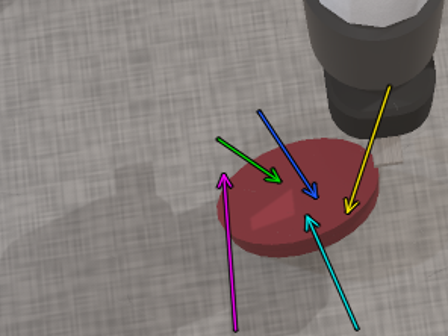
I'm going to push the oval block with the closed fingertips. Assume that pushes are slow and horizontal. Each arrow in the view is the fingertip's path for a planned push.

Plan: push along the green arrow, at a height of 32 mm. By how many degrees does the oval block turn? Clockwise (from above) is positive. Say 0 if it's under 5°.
0

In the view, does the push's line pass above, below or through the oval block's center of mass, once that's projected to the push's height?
Through it

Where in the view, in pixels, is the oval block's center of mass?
(300, 199)

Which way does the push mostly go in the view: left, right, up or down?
right

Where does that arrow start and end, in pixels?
From (218, 139) to (279, 181)
